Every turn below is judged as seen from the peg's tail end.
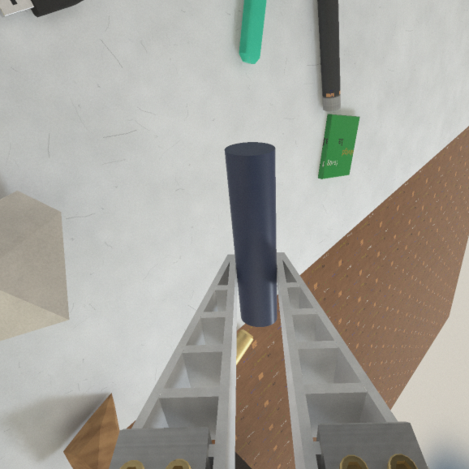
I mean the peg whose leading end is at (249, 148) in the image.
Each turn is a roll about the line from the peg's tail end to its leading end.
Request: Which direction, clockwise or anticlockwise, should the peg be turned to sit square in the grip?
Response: Clockwise

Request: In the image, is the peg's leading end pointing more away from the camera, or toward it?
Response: Toward

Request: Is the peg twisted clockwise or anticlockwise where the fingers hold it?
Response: Anticlockwise
